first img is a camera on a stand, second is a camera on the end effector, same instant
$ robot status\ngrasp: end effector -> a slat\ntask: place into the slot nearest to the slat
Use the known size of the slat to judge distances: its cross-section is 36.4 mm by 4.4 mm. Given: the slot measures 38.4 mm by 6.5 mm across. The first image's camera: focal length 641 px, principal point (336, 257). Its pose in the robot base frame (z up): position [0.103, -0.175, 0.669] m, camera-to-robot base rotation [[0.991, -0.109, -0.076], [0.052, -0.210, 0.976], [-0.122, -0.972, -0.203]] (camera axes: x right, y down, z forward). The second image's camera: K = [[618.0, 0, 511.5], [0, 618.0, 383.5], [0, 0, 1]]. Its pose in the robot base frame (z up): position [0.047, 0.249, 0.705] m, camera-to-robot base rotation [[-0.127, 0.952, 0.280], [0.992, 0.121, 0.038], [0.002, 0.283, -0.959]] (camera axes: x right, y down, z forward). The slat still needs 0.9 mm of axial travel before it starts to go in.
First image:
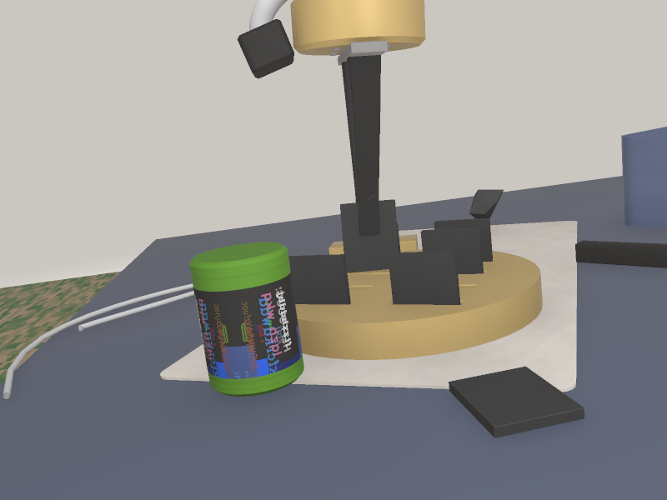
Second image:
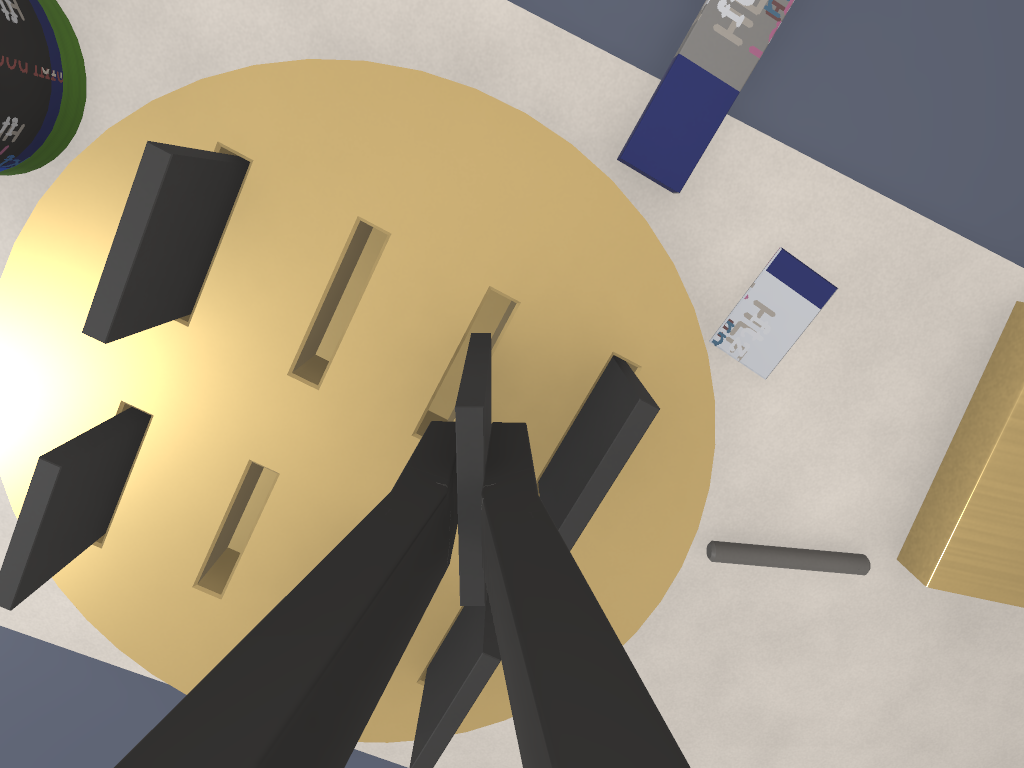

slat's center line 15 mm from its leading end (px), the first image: (370, 248)
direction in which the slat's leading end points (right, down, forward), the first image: [0.08, 0.98, 0.19]
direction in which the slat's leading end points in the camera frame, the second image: [-0.01, -0.32, 0.95]
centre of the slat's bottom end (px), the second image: (482, 409)
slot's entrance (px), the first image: (360, 274)

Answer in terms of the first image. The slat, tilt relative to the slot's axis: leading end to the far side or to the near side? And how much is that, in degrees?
0.6° to the near side
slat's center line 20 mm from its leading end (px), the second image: (478, 445)
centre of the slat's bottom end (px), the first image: (372, 270)

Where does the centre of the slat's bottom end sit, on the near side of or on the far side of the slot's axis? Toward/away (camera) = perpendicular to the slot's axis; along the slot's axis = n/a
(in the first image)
far side
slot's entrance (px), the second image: (464, 371)

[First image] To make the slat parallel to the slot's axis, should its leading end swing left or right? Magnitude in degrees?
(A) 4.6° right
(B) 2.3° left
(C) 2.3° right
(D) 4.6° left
C

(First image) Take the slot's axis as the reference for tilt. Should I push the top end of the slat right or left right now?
Left
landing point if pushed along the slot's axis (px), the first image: (372, 271)
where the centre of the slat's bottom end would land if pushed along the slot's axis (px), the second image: (482, 407)

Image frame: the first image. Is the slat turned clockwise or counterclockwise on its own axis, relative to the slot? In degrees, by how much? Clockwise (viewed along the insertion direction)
27.7° counterclockwise

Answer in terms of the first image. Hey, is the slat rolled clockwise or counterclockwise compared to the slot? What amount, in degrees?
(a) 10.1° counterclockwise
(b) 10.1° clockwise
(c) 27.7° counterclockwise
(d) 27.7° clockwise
c

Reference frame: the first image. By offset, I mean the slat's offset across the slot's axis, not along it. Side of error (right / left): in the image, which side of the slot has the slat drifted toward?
Right

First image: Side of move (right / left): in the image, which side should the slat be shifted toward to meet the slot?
Left
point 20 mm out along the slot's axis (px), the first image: (356, 245)
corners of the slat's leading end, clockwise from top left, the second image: (471, 332), (491, 332), (491, 479), (473, 479)
